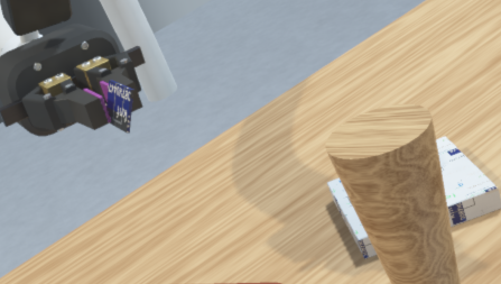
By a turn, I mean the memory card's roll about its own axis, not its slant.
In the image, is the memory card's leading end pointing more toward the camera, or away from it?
toward
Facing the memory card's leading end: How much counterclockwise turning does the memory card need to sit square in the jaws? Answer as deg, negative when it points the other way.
+26
